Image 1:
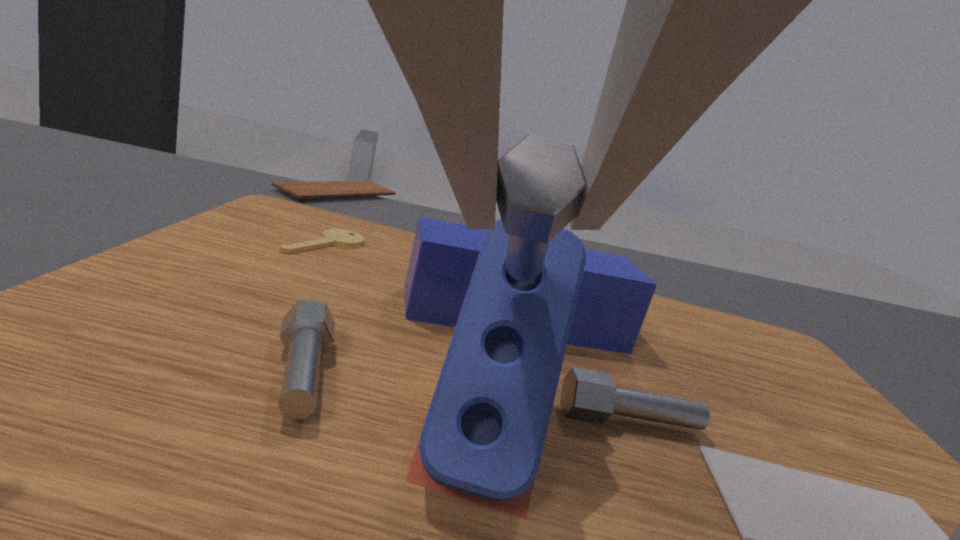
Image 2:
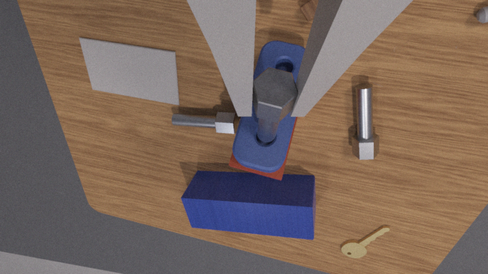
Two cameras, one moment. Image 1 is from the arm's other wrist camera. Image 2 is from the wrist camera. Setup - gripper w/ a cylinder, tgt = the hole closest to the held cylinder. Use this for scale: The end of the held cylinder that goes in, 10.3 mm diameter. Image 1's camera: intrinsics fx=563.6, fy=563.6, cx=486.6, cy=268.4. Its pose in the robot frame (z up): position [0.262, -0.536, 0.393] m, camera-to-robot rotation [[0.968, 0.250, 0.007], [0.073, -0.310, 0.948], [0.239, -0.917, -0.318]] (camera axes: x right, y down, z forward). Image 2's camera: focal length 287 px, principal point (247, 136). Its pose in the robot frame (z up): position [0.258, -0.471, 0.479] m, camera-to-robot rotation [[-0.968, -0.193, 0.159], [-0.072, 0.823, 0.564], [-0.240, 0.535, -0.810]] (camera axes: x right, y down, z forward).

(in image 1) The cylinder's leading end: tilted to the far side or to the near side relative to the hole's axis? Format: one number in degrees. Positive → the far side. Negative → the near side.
7

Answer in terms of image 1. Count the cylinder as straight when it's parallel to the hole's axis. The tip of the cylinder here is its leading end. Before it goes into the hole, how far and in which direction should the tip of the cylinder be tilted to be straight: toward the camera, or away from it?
7° toward the camera

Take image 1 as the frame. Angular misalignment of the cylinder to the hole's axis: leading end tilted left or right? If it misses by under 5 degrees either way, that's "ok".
ok

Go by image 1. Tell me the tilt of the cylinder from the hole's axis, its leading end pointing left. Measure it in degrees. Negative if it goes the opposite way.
-2

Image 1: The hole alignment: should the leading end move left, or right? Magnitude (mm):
1 mm right

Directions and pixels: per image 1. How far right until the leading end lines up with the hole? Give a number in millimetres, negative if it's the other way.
1
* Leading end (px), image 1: (524, 264)
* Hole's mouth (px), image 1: (524, 272)
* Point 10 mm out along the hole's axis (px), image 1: (528, 257)
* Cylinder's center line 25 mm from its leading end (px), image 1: (530, 230)
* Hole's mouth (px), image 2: (265, 135)
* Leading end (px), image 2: (266, 133)
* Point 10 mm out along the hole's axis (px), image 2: (265, 131)
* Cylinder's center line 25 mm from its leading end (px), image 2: (269, 116)
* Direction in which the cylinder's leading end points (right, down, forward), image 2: [0.00, 0.32, 0.95]
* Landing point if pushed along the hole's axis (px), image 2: (266, 135)
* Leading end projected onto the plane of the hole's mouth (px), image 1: (521, 272)
